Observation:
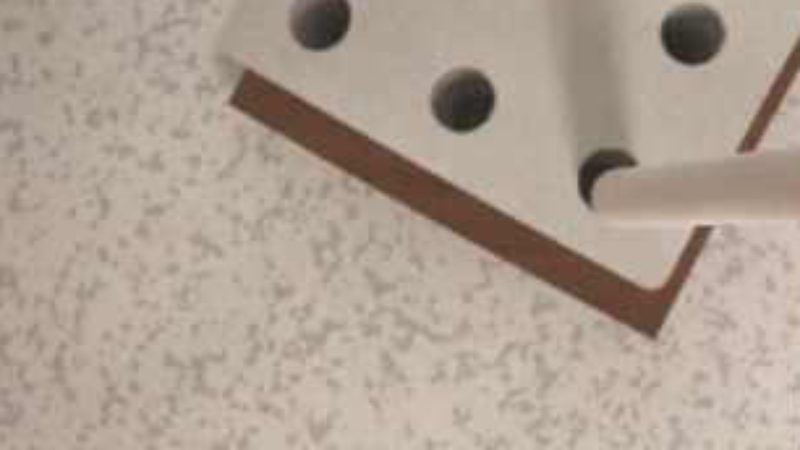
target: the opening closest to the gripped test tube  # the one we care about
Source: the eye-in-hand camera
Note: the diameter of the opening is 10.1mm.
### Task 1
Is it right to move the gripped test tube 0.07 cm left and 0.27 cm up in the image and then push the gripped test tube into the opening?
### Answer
Not yet. Swing the gripped test tube's tail end 20.5° left, pivoting on its tip. Then make that move, and guide it straight in.
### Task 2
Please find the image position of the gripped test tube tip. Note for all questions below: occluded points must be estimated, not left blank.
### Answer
(615, 198)
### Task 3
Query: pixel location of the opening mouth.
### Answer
(610, 181)
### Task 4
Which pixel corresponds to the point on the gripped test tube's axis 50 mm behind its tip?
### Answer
(783, 185)
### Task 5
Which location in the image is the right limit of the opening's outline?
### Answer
(642, 181)
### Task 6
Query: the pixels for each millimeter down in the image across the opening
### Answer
6.5
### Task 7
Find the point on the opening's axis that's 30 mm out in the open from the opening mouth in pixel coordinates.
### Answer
(620, 172)
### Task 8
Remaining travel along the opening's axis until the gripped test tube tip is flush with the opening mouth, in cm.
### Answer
Can't tell exactly from nearly end-on: probably 0.00 to 1.40 cm. A look from the side would settle it.
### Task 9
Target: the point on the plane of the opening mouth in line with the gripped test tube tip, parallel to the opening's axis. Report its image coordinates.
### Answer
(614, 199)
